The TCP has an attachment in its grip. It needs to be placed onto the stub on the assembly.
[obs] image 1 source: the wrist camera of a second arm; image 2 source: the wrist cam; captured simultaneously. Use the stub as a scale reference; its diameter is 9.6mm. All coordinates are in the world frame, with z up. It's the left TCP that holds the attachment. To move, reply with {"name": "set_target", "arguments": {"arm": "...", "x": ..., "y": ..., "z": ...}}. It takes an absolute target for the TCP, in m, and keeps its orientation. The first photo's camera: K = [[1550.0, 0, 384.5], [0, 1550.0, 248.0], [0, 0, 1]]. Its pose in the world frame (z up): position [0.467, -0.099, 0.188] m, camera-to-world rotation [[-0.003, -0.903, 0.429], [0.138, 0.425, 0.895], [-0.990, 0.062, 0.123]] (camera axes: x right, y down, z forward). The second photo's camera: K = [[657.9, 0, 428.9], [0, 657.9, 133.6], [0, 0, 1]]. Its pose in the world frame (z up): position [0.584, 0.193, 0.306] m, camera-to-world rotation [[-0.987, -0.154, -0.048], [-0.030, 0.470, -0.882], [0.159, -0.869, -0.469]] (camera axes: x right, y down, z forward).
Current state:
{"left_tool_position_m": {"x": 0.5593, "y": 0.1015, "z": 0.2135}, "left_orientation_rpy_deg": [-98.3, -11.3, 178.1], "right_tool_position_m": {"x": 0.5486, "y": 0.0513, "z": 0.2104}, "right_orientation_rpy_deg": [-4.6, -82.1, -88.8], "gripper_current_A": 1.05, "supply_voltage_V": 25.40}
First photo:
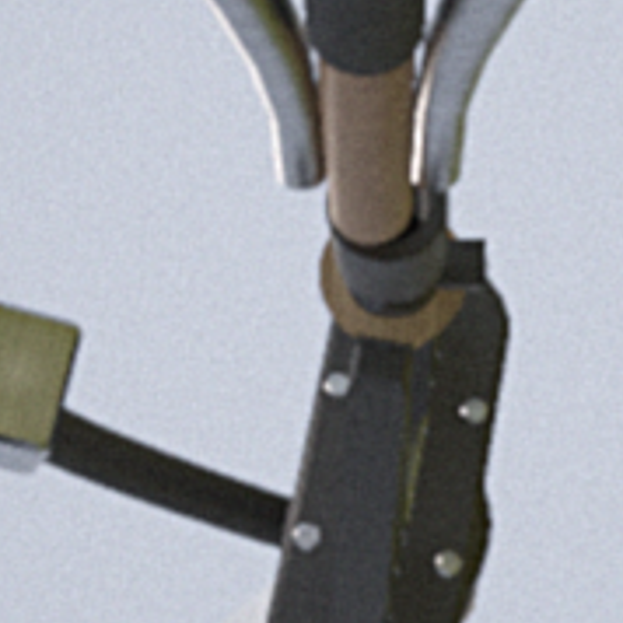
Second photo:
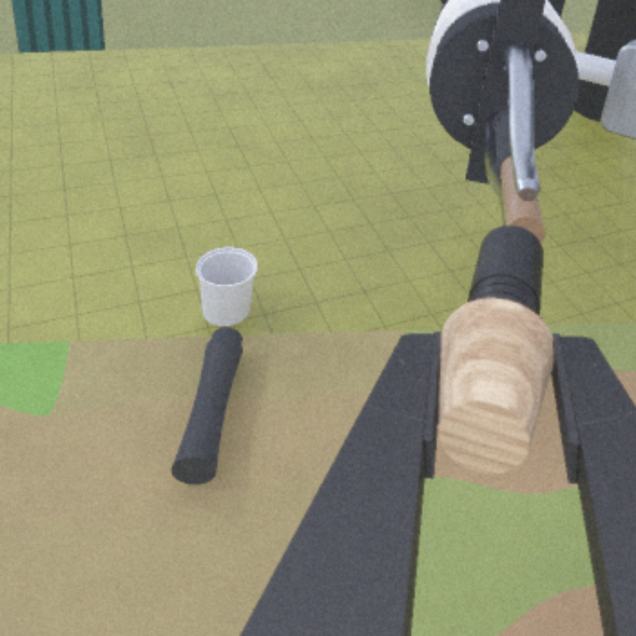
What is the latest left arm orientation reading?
[-98.3, -11.3, 178.1]

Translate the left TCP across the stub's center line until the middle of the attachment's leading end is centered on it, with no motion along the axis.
{"name": "set_target", "arguments": {"arm": "left", "x": 0.5558, "y": 0.1014, "z": 0.2155}}
